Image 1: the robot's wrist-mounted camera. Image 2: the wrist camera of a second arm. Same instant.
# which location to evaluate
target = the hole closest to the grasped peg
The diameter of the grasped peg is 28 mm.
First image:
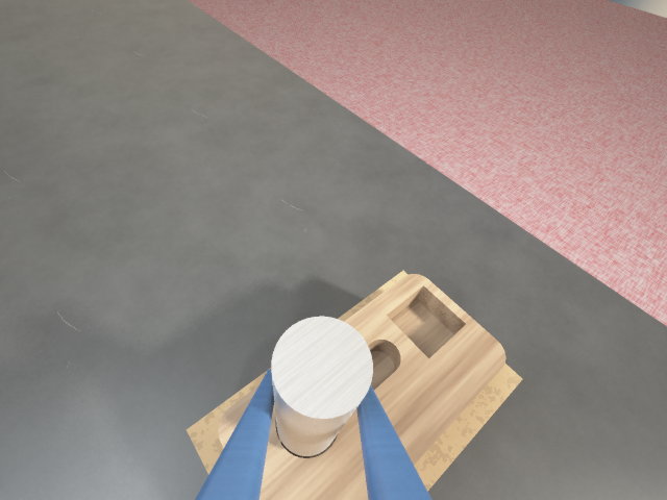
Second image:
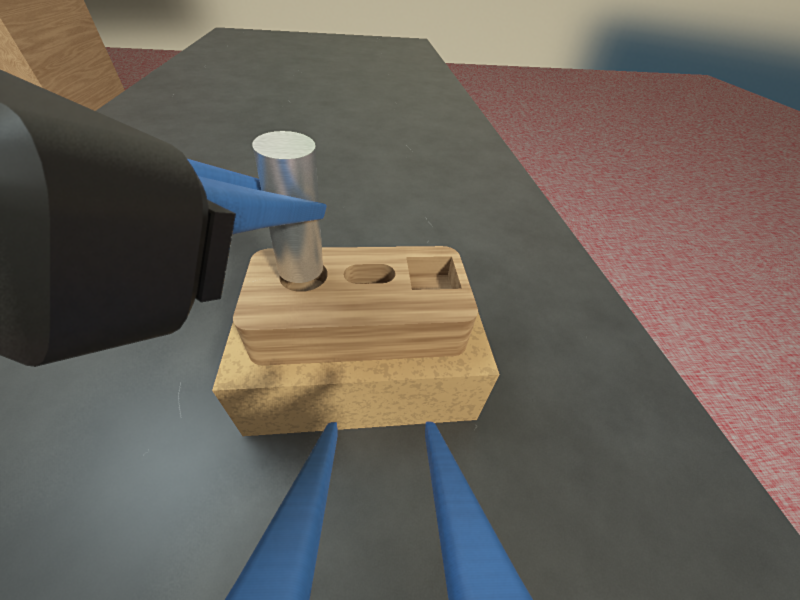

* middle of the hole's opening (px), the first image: (308, 420)
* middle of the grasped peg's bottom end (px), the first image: (307, 420)
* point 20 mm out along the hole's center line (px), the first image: (307, 411)
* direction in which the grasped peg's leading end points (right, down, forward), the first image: [-0.11, 0.61, 0.79]
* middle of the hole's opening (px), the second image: (303, 275)
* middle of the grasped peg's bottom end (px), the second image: (300, 267)
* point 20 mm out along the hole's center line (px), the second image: (299, 250)
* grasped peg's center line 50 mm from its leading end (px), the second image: (291, 197)
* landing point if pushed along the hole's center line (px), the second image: (302, 276)
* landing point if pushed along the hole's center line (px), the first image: (308, 424)

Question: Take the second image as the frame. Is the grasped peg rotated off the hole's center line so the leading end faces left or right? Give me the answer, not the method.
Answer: left

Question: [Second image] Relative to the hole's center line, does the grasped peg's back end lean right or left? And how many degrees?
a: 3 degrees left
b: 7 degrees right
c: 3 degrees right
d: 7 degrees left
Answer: c

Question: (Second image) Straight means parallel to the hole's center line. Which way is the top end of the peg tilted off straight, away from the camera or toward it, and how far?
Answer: Toward the camera, 3 degrees

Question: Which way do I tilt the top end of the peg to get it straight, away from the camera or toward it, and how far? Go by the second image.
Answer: Away from the camera, 3 degrees

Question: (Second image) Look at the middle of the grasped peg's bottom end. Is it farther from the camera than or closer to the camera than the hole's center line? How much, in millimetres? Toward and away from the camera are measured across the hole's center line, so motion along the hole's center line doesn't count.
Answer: closer, 0.9 mm
